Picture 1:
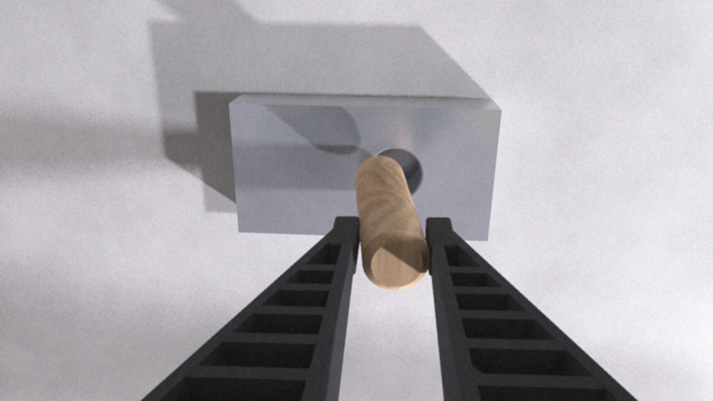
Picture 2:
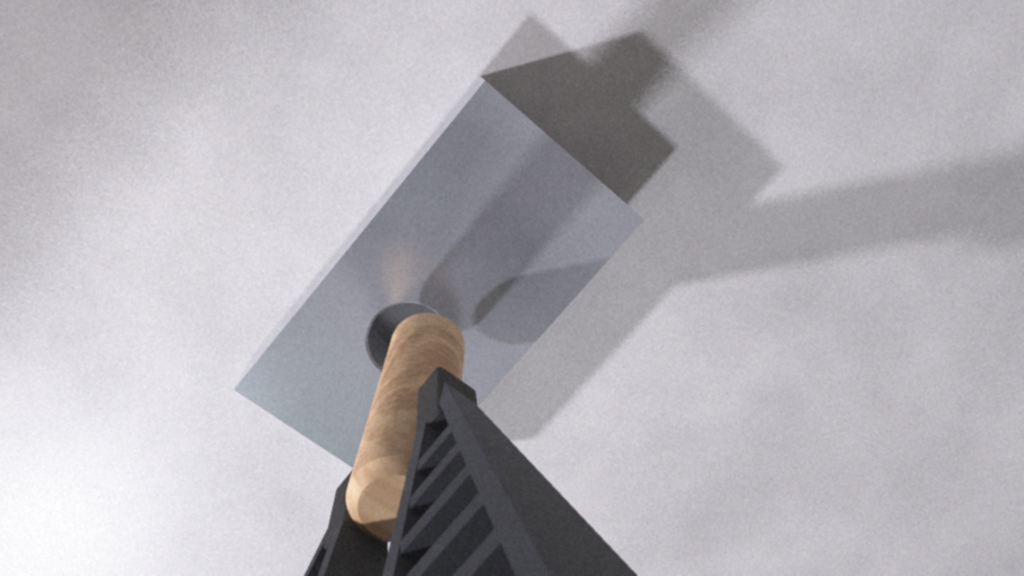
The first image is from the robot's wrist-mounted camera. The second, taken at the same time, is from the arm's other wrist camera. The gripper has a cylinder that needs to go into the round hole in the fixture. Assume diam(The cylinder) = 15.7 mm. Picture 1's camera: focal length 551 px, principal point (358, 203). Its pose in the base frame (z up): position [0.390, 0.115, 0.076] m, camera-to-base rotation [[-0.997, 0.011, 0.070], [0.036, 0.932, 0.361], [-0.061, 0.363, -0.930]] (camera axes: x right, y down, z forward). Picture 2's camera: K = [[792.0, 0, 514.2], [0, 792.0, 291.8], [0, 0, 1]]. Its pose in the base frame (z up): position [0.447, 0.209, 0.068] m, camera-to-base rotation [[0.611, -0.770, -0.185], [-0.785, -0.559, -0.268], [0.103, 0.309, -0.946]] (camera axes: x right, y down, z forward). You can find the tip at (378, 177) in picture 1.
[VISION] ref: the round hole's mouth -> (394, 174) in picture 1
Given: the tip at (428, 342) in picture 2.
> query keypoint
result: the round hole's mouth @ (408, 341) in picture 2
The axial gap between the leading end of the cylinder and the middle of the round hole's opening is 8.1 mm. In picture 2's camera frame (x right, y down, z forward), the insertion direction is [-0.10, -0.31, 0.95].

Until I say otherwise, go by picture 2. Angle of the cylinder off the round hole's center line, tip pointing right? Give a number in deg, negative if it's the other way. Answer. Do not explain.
5

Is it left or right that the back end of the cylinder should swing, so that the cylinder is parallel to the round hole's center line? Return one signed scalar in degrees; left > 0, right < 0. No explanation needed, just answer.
-5

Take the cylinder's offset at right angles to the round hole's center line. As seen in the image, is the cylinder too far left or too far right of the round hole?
Too far right

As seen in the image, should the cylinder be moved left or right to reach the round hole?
Left

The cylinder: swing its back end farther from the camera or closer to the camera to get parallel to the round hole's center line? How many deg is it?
Closer, 4 degrees

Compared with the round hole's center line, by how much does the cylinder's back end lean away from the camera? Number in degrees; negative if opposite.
4

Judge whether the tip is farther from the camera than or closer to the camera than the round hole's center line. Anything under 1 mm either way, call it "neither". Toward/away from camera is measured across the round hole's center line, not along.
Closer

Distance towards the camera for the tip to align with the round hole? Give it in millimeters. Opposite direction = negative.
-3.0
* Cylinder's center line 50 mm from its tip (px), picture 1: (393, 249)
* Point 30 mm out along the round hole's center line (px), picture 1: (394, 208)
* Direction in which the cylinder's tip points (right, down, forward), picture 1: [-0.04, -0.39, 0.92]
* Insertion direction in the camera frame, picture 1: [0.06, -0.36, 0.93]
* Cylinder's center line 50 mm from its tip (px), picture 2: (402, 478)
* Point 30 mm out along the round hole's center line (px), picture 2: (404, 399)
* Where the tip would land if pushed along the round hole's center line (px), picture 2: (428, 329)
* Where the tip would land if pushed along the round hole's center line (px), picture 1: (379, 169)
